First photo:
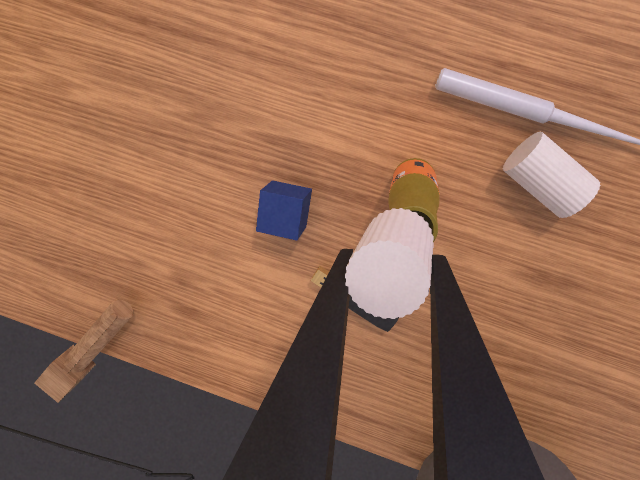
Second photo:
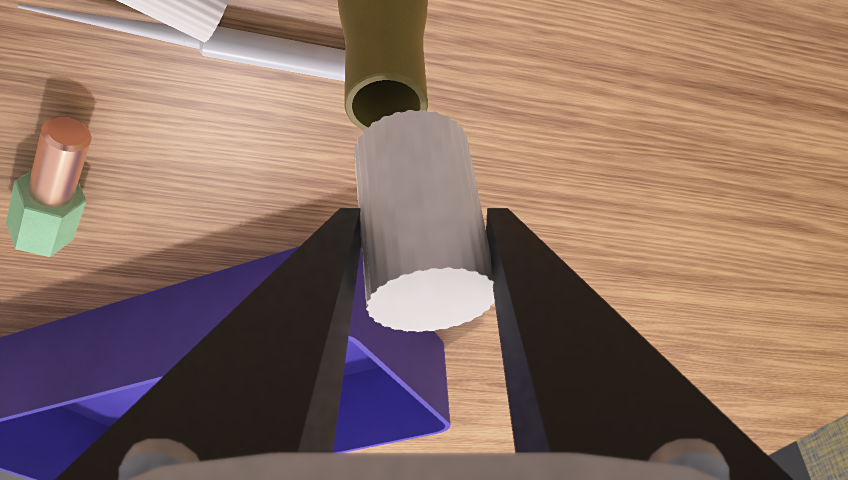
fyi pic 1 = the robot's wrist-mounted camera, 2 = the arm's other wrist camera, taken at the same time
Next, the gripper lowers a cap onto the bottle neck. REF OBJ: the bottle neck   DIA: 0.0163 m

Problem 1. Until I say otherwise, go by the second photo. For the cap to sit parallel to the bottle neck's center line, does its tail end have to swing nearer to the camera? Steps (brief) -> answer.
If it were straight, the cap would be seen about 46° from end-on
It's seen about 50° from end-on
Its tail end leans 50 - 46 = 4° further from the camera, so its leading end points nearer to the camera
Answer: yes
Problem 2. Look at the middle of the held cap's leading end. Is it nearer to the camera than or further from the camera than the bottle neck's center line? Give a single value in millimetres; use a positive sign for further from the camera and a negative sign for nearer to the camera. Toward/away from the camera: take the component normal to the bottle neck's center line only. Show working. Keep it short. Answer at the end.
The second photo: leading end at (411, 150), bottle neck at (386, 106)
The first photo: leading end at (398, 240), bottle neck at (413, 229)
Let g be the gap along the axis, d the offset away from the second photo's camera, and s the offset to the right in the second photo
s ≈ 4.3 mm
In the second photo it looks 8.0 mm out along the axis: 0.68 g + 0.73 d - 0.02 s = 8.0
In the first photo it looks 3.6 mm out along the axis: 0.34 g - 0.94 d - 0.06 s = 3.6
Solving: g = 11.7 mm, d = 0.1 mm
Answer: 0.1
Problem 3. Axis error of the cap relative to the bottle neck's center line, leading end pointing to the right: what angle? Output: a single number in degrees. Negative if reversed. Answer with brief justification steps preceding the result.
Leading end at (411, 150)
30 mm back along its center line: (431, 292)
If it were straight, that would be at (419, 288)
The difference has a component of 11.7 px to the right
At about 6.26 px/mm, that's 11.7 / 6.26 = 1.9 mm
Its tail end leans asin(1.9 / 30) = 4° that way, so its leading end points to the left
Answer: -4
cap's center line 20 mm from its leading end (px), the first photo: (391, 263)
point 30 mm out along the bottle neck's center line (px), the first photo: (412, 267)
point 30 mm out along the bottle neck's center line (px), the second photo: (390, 230)
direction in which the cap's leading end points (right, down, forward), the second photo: [-0.12, -0.83, 0.54]
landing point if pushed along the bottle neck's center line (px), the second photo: (408, 106)
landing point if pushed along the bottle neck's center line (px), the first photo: (400, 228)
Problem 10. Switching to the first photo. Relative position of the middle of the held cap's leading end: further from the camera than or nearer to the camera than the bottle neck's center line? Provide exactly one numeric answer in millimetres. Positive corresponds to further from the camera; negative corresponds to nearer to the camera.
-0.2
